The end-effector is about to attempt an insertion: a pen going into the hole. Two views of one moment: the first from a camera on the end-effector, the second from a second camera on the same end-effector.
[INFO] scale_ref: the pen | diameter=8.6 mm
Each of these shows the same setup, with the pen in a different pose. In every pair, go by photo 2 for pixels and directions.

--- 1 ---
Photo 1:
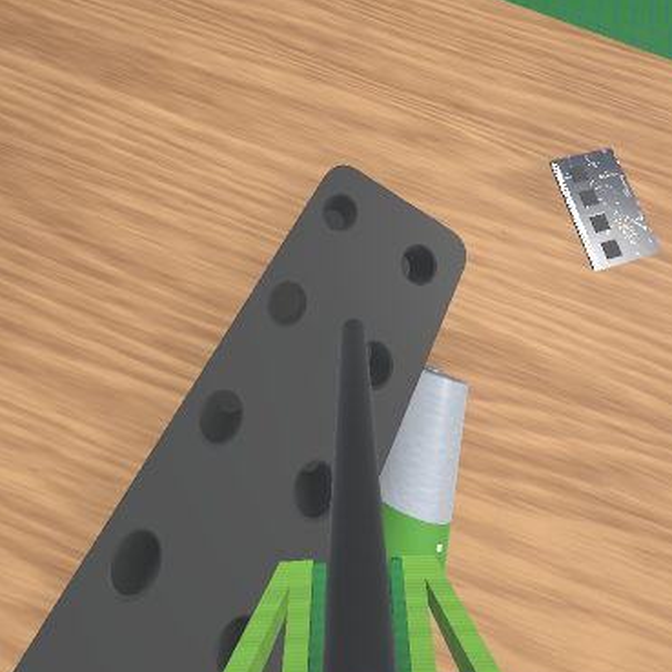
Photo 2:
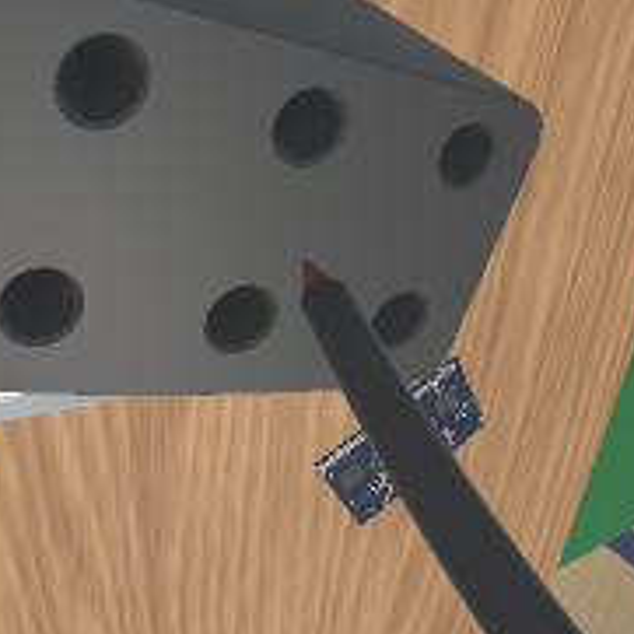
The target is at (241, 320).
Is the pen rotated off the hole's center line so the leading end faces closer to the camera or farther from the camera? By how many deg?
Farther, 11.9°
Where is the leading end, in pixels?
(305, 260)
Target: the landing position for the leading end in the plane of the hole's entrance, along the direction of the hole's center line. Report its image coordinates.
(301, 257)

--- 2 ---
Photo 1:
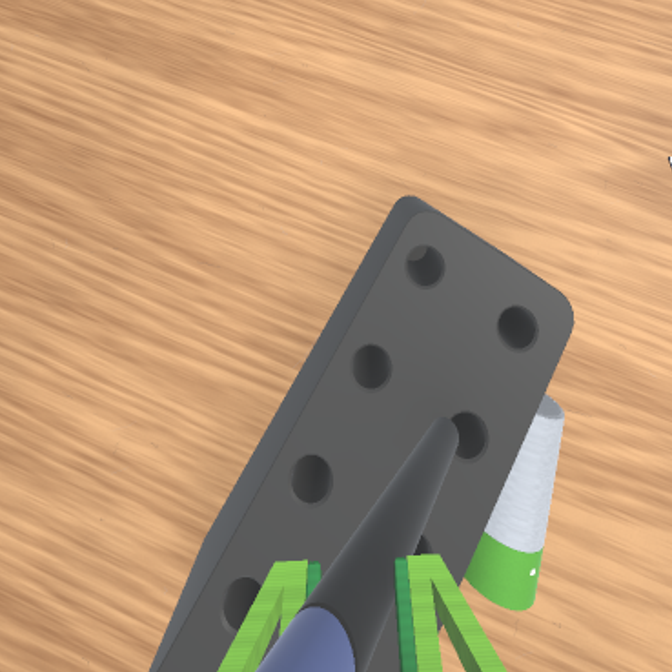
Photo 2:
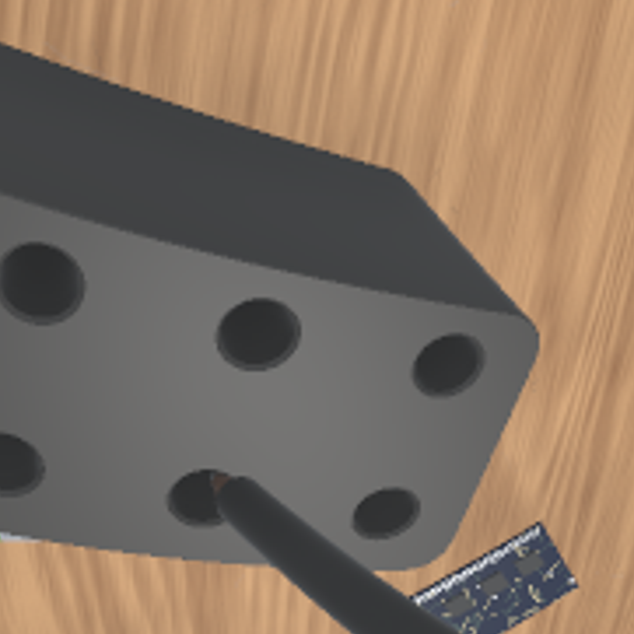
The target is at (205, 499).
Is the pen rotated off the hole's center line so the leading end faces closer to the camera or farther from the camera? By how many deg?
Farther, 18.0°
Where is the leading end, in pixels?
(212, 475)
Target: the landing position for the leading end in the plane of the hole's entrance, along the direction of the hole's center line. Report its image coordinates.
(212, 473)

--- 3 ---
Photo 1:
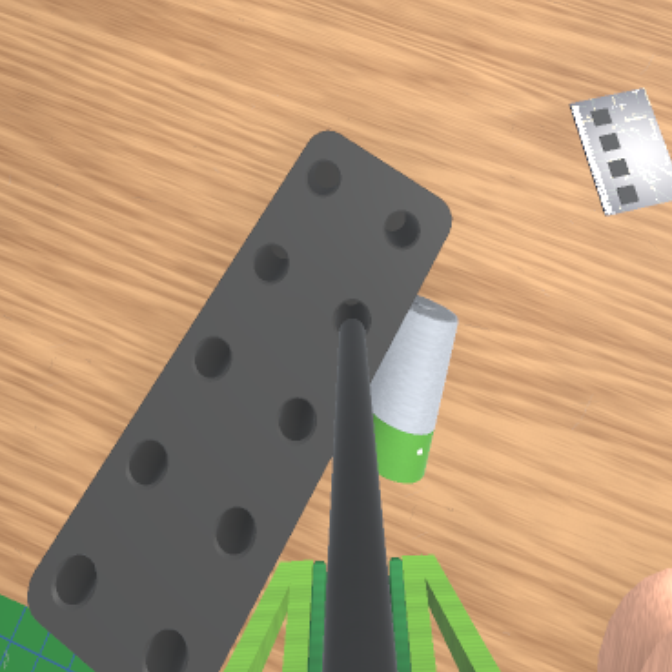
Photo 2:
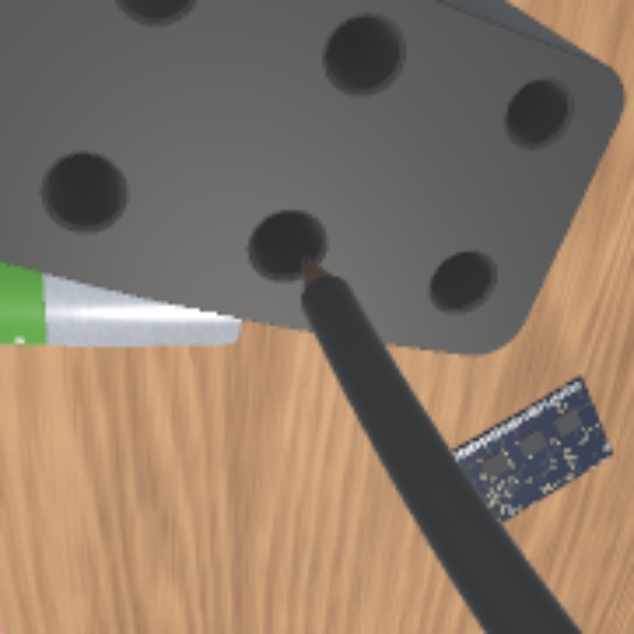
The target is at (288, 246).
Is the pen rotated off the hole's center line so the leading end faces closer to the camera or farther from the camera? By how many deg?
Closer, 0.1°
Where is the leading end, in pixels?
(305, 258)
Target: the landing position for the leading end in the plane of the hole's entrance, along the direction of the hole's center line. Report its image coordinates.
(298, 243)
